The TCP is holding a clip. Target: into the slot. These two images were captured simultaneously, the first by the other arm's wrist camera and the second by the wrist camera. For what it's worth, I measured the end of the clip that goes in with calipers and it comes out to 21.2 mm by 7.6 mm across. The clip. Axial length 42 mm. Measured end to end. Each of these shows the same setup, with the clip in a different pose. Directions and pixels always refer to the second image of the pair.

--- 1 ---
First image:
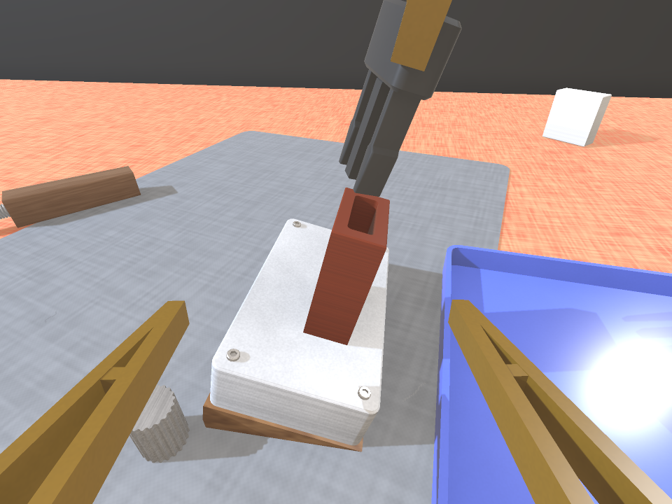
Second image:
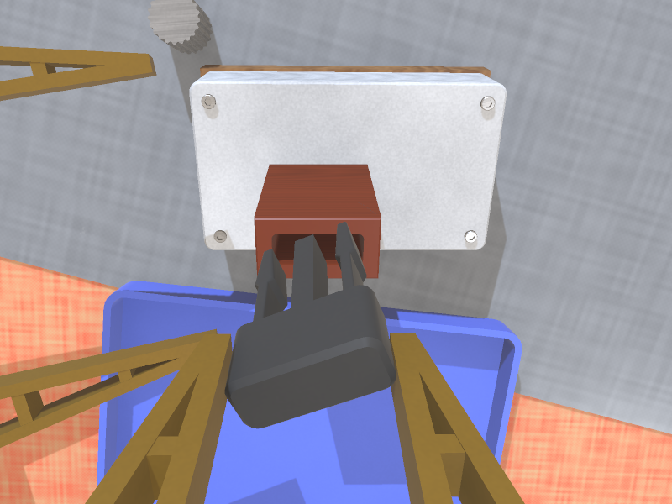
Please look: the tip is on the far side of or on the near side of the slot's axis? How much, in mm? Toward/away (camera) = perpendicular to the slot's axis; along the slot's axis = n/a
5 mm to the near side
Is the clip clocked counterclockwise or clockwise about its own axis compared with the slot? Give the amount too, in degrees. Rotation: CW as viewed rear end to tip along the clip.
22° counterclockwise
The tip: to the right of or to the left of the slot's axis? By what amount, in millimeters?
2 mm left
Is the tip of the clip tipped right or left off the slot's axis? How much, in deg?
1° left
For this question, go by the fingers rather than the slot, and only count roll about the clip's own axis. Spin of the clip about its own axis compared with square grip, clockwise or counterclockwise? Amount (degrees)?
22° counterclockwise
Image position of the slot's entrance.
(317, 249)

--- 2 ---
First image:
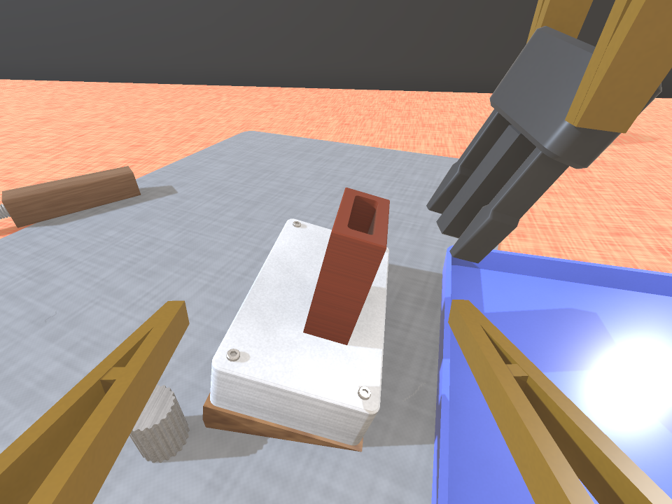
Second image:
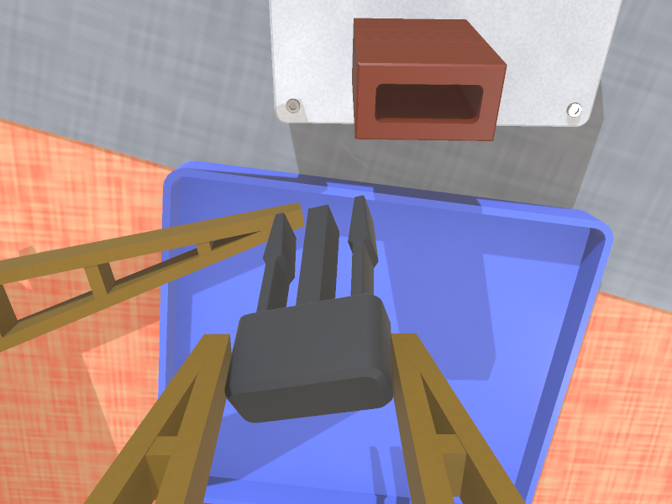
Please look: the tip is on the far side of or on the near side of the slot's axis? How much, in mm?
16 mm to the far side
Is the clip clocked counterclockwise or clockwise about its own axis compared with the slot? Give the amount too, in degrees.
18° counterclockwise
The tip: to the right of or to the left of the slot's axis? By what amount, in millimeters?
24 mm left
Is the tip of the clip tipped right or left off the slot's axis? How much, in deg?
4° right
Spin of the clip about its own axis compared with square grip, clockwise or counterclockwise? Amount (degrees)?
19° counterclockwise
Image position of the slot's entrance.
(428, 104)

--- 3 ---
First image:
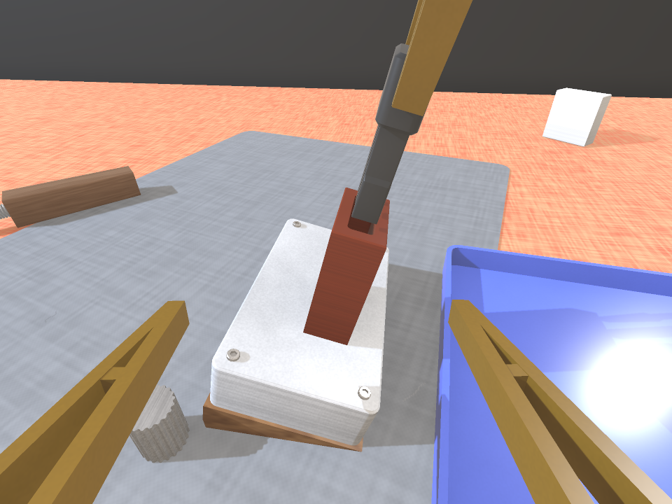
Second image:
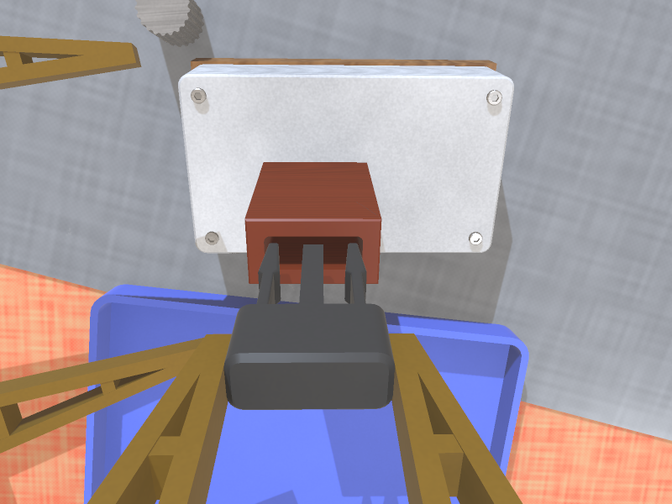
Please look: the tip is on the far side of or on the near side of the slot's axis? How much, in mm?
0 mm
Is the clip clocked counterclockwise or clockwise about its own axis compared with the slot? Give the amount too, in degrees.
0°
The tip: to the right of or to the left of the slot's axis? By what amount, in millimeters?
0 mm
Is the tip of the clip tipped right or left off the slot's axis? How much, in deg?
0°
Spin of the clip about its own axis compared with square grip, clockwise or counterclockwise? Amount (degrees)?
0°
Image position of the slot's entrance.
(313, 253)
